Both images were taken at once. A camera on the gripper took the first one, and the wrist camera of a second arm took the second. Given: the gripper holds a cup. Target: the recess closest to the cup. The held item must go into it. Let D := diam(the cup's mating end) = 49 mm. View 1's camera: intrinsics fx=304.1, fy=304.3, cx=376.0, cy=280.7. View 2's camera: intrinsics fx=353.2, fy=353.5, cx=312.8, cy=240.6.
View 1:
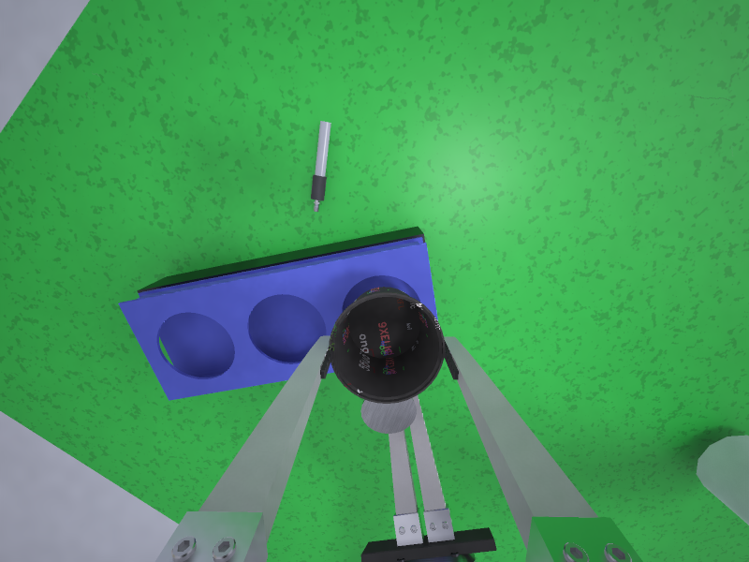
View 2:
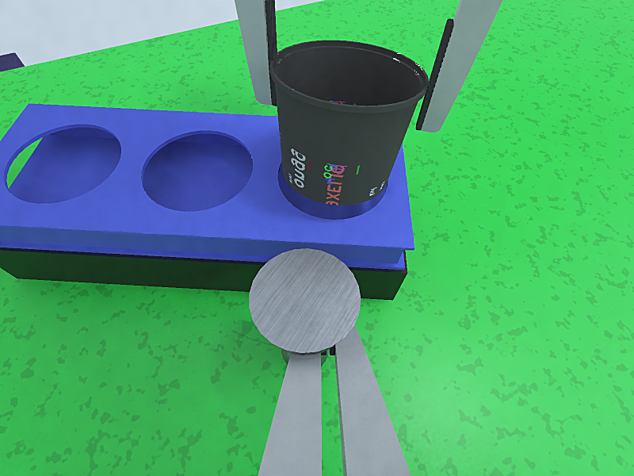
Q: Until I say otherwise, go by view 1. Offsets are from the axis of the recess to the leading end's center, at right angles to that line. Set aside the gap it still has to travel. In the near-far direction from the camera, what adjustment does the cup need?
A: Move it nearer the camera.
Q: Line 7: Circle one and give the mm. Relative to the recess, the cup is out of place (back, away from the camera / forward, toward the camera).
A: Back, away from the camera, 4 mm
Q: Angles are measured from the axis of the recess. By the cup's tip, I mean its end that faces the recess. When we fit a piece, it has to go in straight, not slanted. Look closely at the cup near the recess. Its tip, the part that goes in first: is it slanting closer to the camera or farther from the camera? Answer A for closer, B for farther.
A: B
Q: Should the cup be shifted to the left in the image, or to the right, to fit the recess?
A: It should be shifted to the left.
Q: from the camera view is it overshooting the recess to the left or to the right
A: to the right
